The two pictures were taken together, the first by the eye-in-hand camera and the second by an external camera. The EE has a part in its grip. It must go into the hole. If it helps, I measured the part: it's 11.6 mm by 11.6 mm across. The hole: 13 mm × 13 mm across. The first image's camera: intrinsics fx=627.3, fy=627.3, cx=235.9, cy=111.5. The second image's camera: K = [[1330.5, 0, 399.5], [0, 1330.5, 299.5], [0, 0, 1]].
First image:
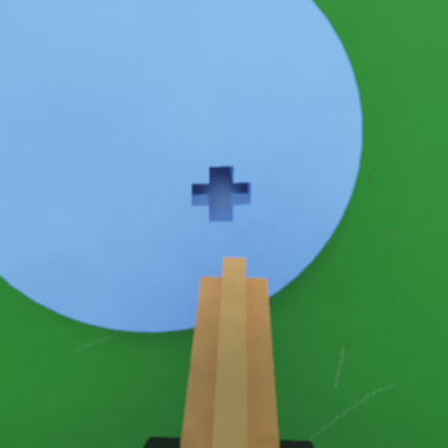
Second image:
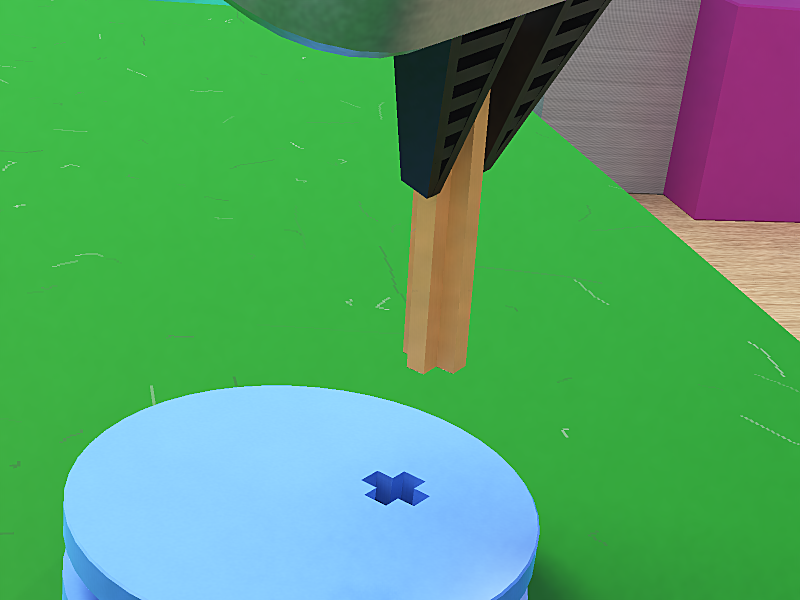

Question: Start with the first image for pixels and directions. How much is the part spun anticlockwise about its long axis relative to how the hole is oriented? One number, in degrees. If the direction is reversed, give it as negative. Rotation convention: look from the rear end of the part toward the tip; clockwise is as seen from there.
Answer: -0.5
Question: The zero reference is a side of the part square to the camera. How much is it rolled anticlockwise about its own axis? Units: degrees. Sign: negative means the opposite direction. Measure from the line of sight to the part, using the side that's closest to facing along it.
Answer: 0.0
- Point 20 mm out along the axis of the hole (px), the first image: [228, 236]
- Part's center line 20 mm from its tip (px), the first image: [231, 361]
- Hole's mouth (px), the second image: [395, 488]
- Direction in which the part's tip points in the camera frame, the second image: [-0.05, 0.88, 0.46]
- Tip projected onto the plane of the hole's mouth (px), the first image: [222, 214]
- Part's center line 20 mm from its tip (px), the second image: [441, 263]
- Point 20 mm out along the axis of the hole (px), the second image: [406, 397]
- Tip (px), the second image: [433, 359]
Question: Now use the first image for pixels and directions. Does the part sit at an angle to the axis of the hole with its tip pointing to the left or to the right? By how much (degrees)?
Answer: 5.7° right
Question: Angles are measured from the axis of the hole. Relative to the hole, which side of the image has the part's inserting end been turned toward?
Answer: Right
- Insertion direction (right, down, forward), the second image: [-0.11, 0.92, 0.39]
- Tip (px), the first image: [233, 286]
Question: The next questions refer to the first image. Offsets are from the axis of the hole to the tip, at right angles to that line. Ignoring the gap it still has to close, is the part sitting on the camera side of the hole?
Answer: No
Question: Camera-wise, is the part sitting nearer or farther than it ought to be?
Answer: farther
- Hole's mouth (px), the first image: [221, 194]
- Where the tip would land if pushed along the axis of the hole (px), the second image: [415, 497]
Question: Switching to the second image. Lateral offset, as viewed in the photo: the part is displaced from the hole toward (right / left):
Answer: Right
